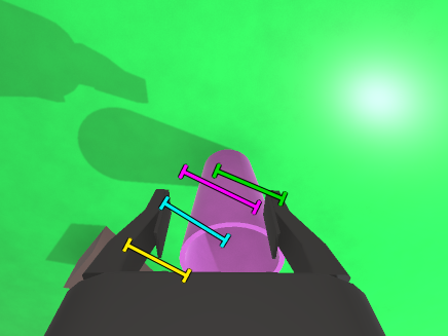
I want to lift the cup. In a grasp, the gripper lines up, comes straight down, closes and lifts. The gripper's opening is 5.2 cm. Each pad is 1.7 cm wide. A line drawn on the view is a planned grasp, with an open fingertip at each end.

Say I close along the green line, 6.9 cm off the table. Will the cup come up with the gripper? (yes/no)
no
